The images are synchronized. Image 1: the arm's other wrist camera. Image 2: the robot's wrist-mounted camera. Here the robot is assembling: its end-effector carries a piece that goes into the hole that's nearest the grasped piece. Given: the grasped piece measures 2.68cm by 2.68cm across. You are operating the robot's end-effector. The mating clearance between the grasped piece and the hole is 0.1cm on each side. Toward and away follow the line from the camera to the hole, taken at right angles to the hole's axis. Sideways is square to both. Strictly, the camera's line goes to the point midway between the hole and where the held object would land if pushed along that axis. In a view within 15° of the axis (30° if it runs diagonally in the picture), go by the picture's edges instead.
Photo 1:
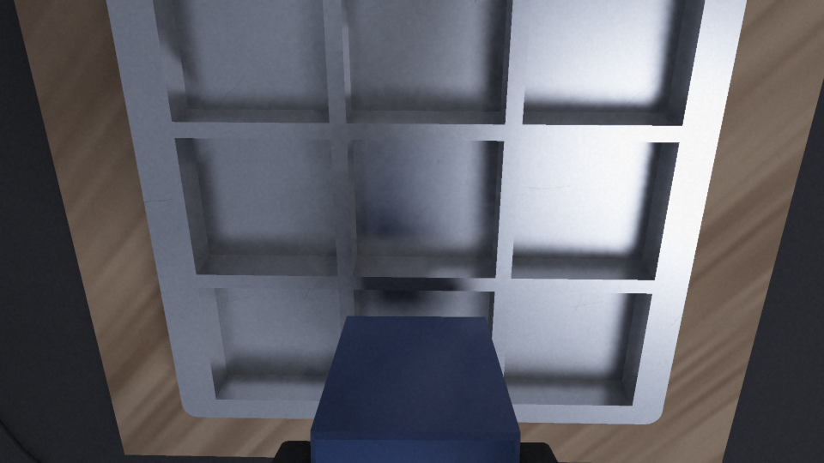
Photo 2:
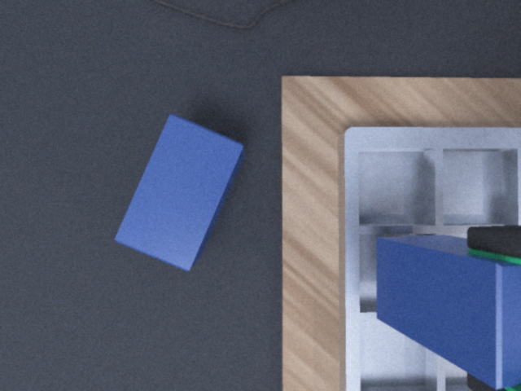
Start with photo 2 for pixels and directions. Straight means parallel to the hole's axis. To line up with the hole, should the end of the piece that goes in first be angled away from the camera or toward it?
away

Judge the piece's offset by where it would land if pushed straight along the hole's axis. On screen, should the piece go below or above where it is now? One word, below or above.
below

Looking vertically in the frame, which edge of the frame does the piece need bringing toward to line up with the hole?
The bottom edge
